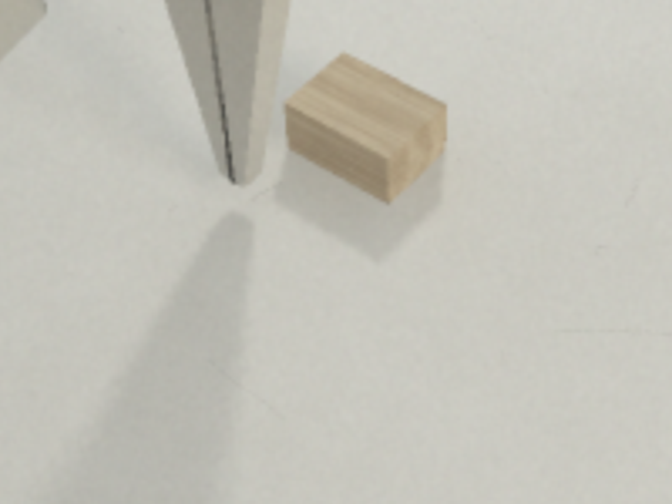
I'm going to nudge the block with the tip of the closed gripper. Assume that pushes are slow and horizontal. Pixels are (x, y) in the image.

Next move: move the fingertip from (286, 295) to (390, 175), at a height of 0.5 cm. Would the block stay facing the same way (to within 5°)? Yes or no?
No
